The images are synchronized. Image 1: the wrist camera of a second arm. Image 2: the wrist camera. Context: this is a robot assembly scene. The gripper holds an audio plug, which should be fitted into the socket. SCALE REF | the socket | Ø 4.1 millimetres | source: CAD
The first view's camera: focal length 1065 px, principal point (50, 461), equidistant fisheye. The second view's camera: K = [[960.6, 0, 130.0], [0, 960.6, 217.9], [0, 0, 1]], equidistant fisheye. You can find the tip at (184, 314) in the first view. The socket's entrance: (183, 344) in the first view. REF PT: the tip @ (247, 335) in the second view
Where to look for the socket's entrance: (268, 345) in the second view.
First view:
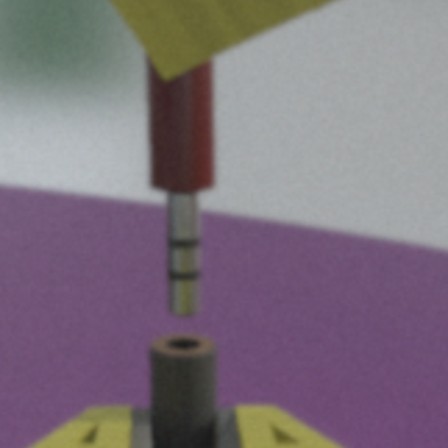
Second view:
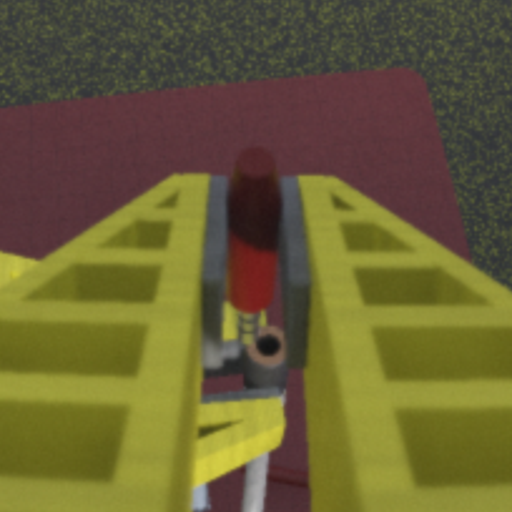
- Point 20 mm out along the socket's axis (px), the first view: (180, 167)
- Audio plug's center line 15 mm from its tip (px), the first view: (182, 176)
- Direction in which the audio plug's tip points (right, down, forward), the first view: [0.05, 0.90, 0.43]
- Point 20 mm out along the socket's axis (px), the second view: (273, 284)
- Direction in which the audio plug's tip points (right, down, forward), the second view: [0.08, 0.55, 0.83]
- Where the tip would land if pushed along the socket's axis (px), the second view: (247, 348)
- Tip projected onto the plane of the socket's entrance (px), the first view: (184, 355)

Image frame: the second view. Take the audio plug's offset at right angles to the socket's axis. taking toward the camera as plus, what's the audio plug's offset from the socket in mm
+0.9 mm

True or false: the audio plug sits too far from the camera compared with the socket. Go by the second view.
False

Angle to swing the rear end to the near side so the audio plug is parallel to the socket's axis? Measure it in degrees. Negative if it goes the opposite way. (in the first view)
0
